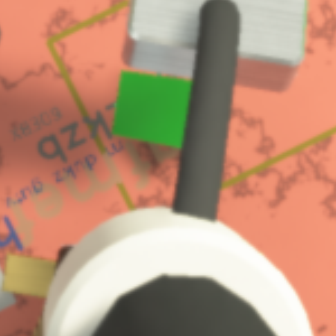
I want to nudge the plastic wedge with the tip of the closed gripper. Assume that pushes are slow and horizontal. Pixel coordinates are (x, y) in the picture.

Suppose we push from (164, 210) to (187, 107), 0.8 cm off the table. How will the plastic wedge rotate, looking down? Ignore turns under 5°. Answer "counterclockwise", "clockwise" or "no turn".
counterclockwise

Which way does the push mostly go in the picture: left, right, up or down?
up
